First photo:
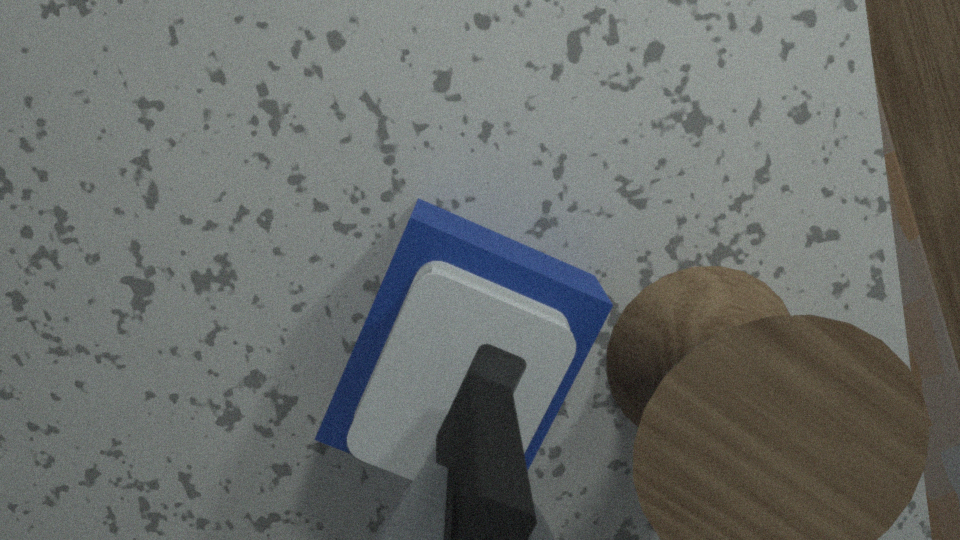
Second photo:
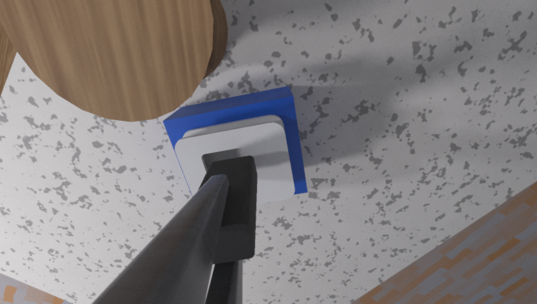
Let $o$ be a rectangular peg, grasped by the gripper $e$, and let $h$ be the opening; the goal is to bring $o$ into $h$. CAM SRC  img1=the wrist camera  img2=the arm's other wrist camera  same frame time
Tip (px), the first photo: (474, 415)
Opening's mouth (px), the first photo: (488, 387)
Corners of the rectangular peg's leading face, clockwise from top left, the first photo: (469, 371), (515, 390), (479, 458), (433, 440)
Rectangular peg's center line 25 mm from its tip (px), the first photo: (478, 464)
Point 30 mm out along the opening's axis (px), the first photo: (490, 435)
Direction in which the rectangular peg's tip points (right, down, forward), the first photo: [-0.05, -0.31, 0.95]
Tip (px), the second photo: (234, 170)
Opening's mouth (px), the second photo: (224, 162)
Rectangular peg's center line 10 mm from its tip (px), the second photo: (232, 178)
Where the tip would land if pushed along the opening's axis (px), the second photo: (236, 163)
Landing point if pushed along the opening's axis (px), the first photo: (474, 403)
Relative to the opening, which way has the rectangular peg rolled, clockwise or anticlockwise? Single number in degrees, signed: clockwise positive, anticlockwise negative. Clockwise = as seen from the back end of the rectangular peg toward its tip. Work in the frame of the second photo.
1
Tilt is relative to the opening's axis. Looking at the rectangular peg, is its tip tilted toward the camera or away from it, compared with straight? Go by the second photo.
away
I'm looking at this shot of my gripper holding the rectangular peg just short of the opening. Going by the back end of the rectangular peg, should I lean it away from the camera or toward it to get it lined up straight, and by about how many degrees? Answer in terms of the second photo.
Away from the camera, 4°
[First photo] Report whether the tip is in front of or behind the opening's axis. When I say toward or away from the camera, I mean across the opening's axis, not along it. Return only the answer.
Behind
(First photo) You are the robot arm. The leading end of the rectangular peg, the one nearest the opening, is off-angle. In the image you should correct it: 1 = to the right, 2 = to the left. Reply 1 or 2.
1
